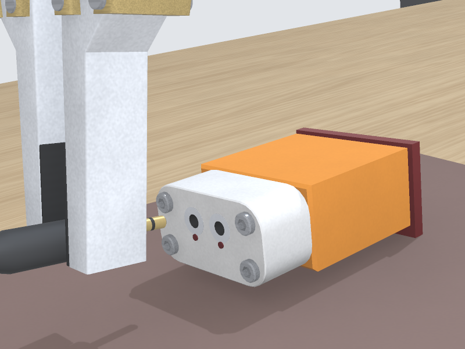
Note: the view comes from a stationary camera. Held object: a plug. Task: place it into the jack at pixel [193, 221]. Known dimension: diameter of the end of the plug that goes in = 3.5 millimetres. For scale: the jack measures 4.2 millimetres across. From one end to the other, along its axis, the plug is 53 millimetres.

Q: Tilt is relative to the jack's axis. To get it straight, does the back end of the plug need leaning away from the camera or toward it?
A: Away from the camera

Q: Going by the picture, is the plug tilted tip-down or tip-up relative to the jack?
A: tip-down

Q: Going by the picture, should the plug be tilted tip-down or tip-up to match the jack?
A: tip-up

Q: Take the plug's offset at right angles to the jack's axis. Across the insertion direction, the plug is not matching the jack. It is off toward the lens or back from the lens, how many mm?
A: Toward the lens, 5 mm.

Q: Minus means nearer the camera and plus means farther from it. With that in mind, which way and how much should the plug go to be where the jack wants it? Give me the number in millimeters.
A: +5 mm

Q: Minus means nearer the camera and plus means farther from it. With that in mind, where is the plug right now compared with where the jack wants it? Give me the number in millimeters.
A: -5 mm

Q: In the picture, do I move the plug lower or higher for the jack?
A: Move it lower in the picture.

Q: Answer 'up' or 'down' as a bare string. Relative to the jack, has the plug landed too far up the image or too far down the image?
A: up

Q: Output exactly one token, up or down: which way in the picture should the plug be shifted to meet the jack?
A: down
